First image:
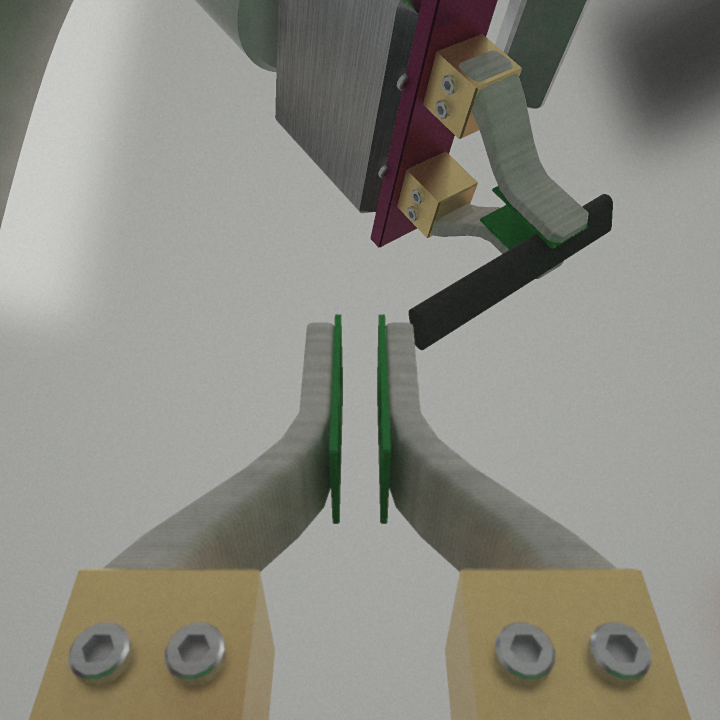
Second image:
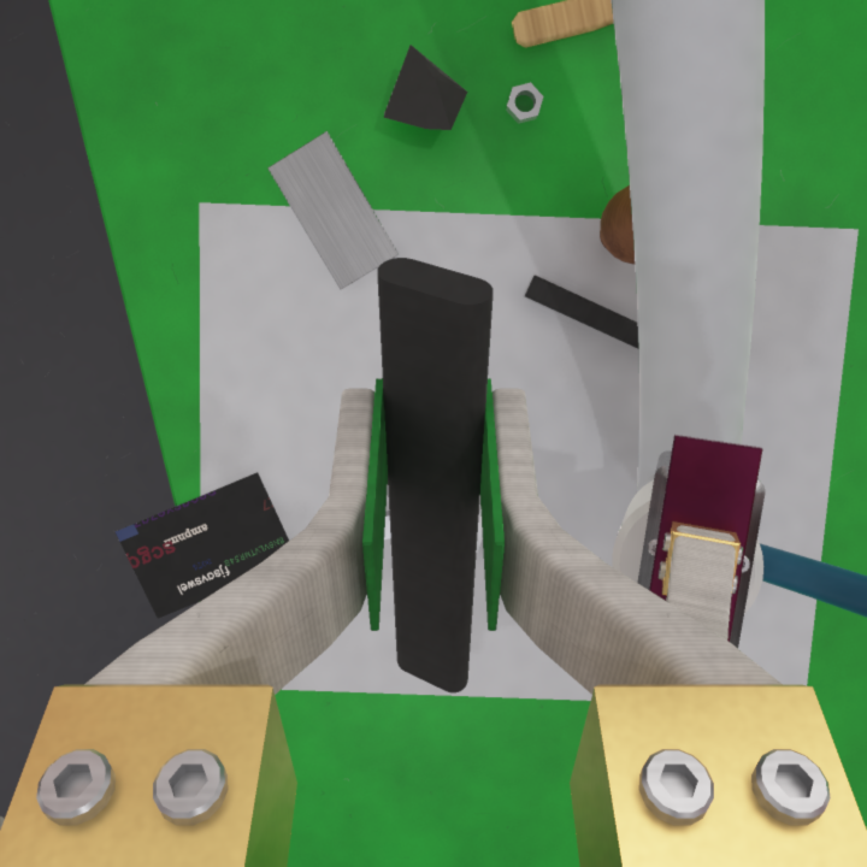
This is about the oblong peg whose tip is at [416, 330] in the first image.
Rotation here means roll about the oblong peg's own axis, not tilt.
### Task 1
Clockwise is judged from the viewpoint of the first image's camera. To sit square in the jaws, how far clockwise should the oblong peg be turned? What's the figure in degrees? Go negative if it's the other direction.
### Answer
28

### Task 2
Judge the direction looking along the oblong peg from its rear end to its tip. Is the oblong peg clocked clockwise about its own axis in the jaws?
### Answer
Yes

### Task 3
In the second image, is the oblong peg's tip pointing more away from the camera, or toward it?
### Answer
Away

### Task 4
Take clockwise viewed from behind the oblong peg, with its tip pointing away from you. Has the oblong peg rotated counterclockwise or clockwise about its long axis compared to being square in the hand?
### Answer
Clockwise

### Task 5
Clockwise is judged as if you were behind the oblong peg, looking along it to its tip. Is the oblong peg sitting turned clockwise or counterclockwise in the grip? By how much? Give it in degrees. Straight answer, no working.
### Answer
28 degrees clockwise

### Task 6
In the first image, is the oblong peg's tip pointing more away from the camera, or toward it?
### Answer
Toward
